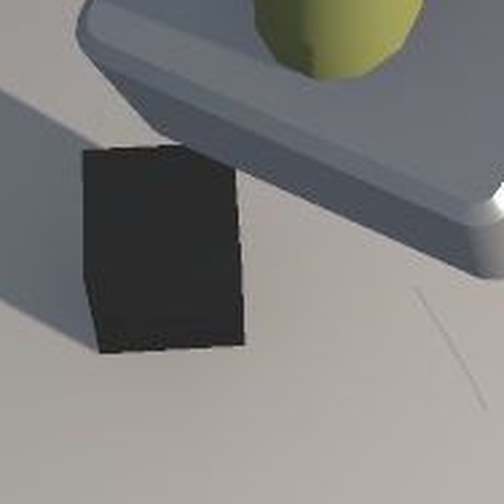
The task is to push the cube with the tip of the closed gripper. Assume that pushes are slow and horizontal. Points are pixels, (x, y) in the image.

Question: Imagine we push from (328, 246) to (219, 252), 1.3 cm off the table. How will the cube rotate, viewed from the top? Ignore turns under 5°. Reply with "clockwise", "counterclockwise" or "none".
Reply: none
